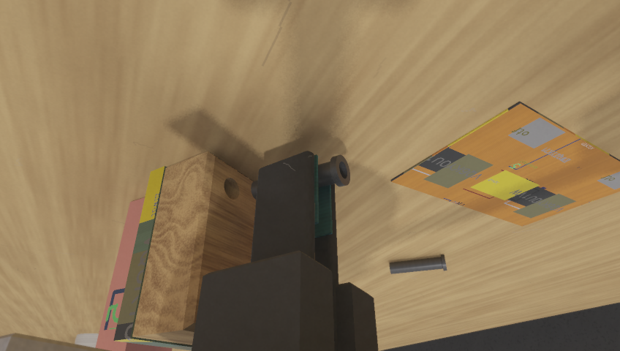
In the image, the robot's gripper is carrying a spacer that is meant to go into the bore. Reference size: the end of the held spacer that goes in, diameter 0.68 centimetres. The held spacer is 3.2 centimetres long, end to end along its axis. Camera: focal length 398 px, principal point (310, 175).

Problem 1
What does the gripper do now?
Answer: Swing the spacer's back end 3 degrees up in the image and 2 degrees away from the camera, pivoting on its tip. Move the spacer 3.3 mm up in the image and 0.6 mm away from the camera. Then push it straight in.
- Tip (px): (257, 190)
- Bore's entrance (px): (231, 188)
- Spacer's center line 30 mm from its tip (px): (338, 171)
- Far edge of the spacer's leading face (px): (263, 188)
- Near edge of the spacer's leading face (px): (251, 192)
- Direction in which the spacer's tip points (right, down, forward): [-0.85, 0.21, 0.48]
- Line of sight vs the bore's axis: 52 degrees
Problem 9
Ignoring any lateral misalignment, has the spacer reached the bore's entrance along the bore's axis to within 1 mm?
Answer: No
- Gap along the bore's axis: 10.1 mm
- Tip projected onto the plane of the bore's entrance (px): (233, 198)
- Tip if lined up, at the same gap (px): (255, 180)
